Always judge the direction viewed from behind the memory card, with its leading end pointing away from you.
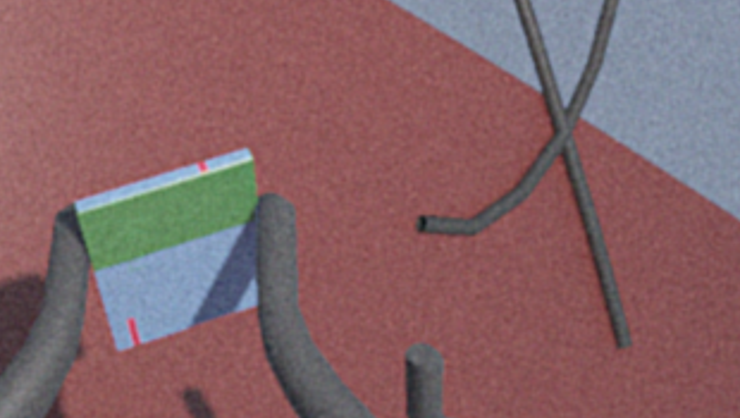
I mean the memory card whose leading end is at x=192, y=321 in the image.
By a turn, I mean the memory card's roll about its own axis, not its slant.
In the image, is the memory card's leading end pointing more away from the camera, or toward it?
away
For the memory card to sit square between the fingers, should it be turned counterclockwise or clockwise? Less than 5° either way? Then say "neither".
clockwise
